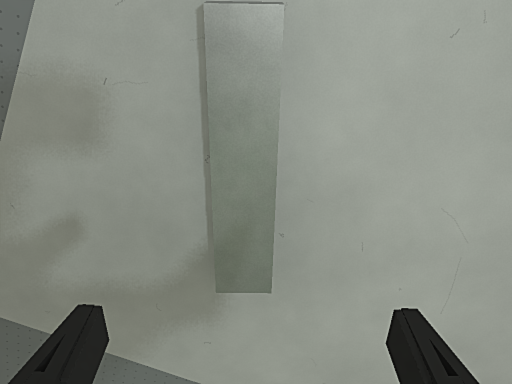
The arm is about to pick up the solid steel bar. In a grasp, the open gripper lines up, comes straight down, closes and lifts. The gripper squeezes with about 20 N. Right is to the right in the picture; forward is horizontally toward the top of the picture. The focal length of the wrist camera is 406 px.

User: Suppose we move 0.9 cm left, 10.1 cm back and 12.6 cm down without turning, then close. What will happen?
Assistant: It swings in the fingers, since they grip too far from its center of mass.

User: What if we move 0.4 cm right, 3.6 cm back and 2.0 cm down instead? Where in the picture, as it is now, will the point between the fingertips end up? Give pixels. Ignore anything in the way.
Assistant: (263, 355)

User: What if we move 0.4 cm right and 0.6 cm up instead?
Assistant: (266, 342)
